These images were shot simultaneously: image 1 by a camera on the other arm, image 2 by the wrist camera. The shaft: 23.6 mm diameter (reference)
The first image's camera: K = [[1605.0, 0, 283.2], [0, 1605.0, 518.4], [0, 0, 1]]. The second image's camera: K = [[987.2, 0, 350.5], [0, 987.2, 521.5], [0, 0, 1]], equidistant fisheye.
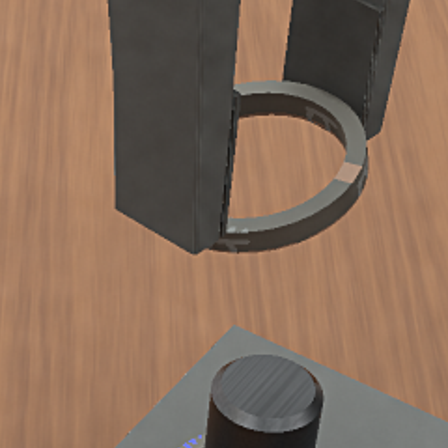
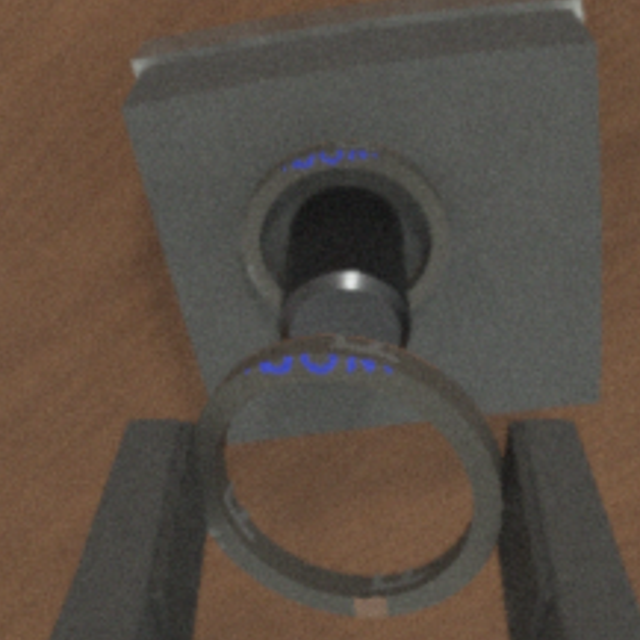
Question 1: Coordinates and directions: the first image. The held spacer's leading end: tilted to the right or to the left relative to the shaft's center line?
Right
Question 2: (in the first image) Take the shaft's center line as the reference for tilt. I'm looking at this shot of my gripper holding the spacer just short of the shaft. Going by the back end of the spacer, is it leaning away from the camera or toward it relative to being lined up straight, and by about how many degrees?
Toward the camera, 7°
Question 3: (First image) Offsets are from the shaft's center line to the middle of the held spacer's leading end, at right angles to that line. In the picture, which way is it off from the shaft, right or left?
left
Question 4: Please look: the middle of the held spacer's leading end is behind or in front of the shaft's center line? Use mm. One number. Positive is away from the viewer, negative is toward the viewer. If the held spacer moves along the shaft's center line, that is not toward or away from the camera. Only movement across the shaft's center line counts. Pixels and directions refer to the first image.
+6
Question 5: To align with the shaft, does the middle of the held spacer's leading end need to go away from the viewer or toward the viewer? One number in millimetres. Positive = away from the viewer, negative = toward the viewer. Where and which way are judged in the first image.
-6
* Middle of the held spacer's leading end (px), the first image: [257, 175]
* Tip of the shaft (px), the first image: [268, 385]
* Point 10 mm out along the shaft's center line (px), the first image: [273, 349]
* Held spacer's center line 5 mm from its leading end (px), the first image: [253, 154]
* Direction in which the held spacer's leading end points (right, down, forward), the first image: [0.12, 0.60, 0.79]
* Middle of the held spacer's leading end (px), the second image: [349, 474]
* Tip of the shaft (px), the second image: [345, 335]
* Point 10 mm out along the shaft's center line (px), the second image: [344, 368]
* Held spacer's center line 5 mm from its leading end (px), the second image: [340, 496]
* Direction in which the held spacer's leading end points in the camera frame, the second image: [0.23, -0.61, 0.76]
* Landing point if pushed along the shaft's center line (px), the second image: [349, 288]
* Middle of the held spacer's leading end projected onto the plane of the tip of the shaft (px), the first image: [234, 361]
